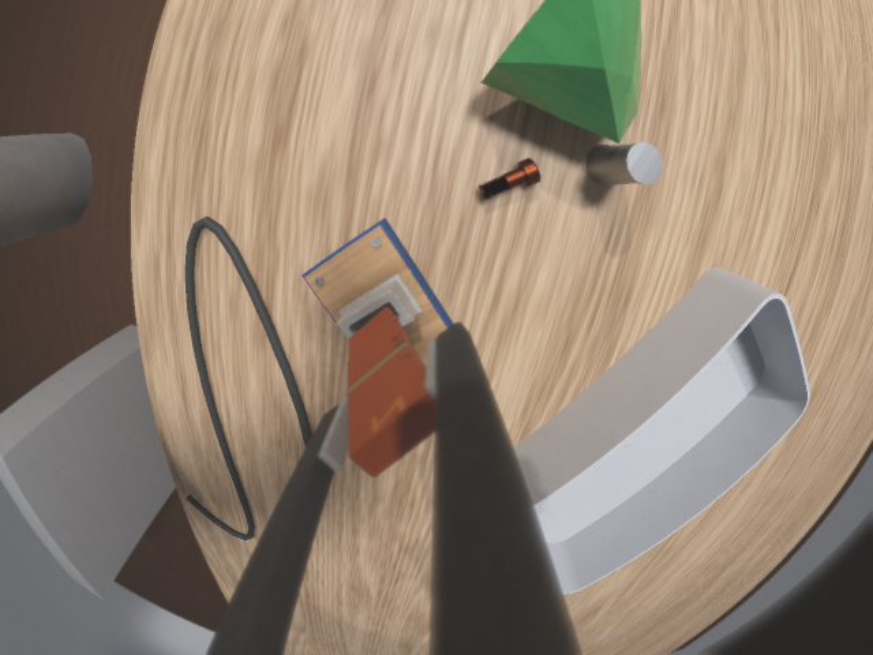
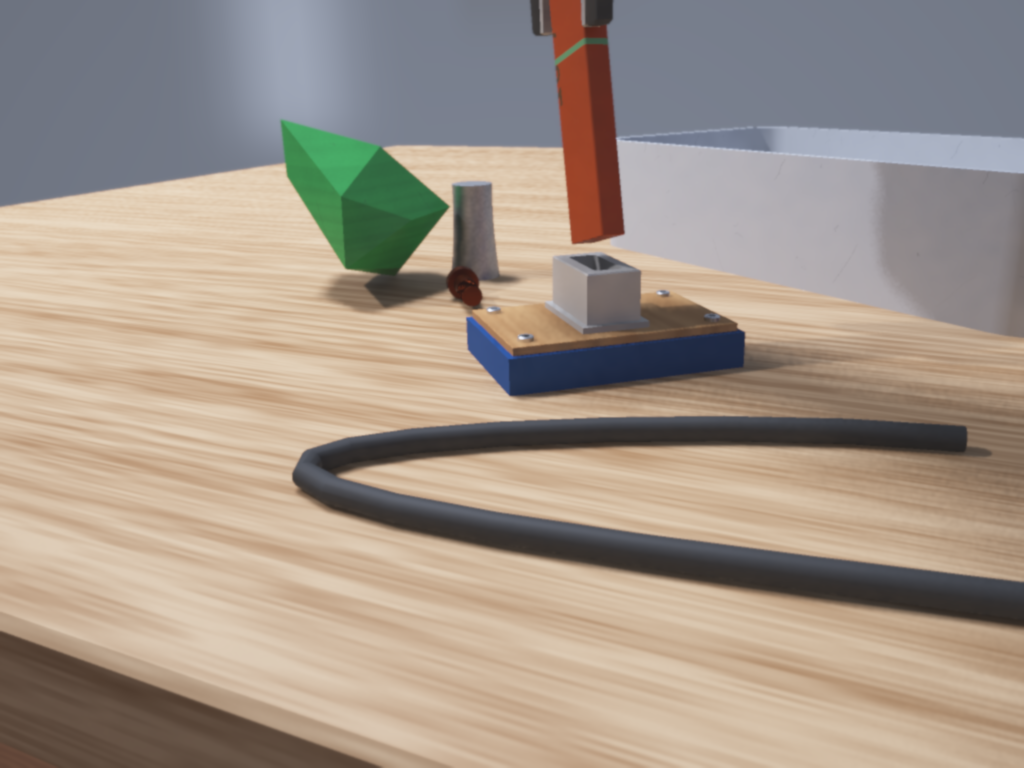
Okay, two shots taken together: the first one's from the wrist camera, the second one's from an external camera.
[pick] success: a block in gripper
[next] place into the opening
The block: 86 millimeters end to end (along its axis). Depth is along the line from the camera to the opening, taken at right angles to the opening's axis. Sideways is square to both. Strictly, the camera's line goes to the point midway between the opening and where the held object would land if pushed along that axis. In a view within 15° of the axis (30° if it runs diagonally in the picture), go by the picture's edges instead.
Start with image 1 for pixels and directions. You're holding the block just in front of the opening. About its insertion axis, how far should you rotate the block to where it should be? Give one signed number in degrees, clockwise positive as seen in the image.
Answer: +5.3°

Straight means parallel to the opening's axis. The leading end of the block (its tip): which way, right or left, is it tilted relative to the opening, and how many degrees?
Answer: Left, 8.7°

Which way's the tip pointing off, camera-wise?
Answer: Away from the camera.

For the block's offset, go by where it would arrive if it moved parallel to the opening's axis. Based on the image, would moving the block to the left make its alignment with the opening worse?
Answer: No

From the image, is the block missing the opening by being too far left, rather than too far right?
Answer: No
